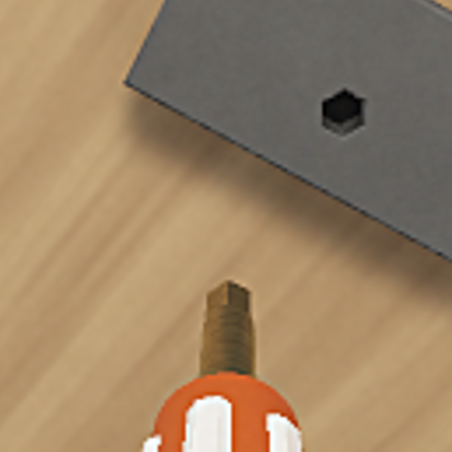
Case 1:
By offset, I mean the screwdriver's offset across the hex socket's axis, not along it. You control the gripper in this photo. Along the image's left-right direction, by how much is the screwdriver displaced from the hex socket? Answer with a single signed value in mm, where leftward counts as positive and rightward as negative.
+15.8 mm

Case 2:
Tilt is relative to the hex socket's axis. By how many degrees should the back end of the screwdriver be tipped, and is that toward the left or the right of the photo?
2°, toward the left.

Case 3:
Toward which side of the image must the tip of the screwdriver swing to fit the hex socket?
Right

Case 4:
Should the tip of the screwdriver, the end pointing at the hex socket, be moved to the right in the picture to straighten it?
Yes

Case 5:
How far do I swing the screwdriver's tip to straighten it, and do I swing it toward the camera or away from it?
3°, toward the camera

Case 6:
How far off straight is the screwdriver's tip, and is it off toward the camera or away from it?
3°, away from the camera

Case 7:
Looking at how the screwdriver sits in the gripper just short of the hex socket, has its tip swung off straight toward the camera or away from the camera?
Its tip has swung 3° away from the camera.

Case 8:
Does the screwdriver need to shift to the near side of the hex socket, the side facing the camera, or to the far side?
near

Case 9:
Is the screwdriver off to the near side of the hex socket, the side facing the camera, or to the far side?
far
